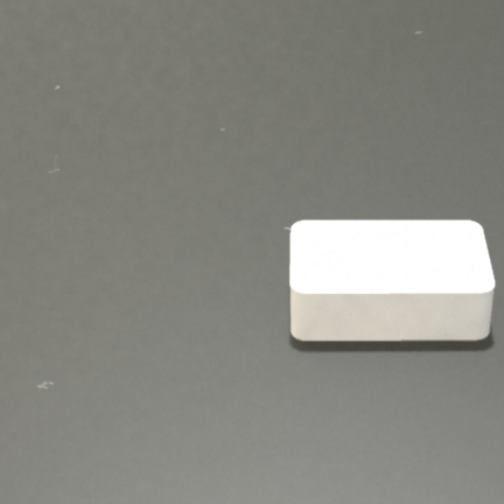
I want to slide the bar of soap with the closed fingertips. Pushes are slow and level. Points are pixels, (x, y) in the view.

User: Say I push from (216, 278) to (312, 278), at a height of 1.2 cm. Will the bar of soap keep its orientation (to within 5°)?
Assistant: Yes
